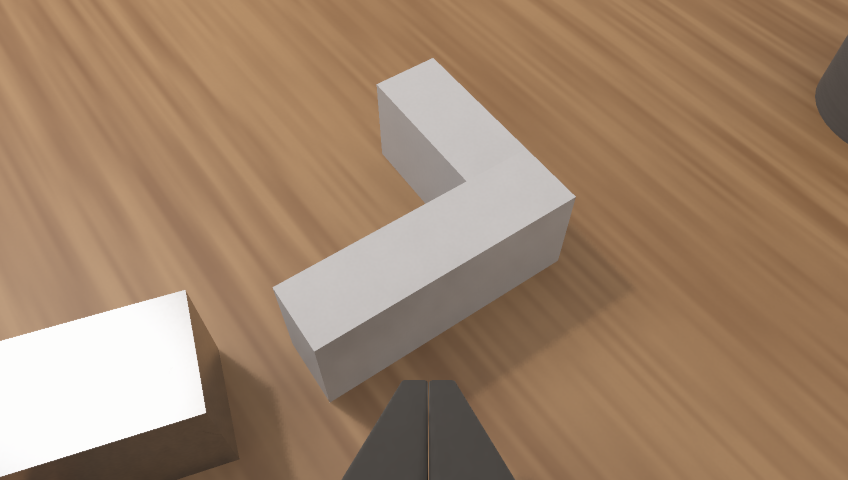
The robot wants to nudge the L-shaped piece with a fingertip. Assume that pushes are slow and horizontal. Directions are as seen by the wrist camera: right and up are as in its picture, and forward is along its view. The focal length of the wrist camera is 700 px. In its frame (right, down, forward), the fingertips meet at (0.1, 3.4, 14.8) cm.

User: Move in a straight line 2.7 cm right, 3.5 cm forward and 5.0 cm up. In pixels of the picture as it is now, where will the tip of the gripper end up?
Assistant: (531, 179)

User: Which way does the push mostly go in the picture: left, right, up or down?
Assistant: up

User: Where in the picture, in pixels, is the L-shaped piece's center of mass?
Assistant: (437, 224)

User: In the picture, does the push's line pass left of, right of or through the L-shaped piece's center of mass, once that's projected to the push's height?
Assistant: Right of it

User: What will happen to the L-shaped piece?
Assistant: It slides, and turns counterclockwise by about 15° (seen from above).

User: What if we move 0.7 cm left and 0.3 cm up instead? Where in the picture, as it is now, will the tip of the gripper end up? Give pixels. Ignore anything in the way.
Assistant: (393, 390)

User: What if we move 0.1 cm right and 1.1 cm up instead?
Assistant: (435, 351)

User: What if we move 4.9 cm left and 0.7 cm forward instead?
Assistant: (207, 395)

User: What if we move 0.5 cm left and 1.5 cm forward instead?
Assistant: (408, 387)

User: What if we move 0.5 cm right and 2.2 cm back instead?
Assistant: (458, 430)
